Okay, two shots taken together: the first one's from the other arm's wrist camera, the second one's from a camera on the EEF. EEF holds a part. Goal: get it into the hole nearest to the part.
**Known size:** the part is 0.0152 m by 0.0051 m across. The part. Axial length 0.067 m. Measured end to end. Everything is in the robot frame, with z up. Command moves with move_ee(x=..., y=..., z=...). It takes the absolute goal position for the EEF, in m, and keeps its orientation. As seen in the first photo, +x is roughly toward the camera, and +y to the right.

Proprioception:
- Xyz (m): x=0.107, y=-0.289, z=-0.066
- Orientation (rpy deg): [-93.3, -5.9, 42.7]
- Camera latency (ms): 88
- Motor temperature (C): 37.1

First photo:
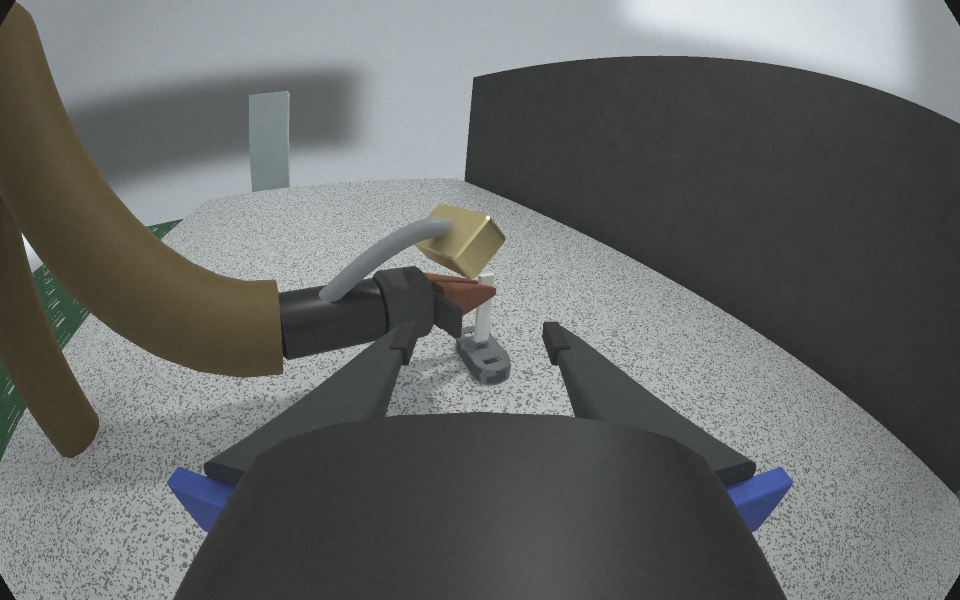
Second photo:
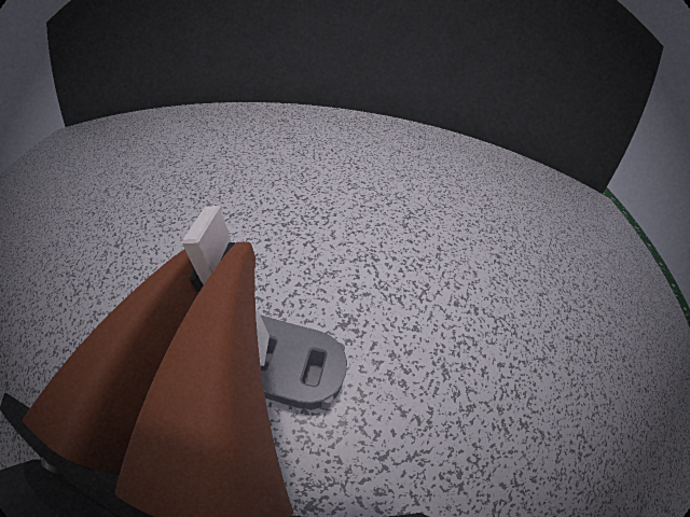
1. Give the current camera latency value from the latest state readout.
88 ms
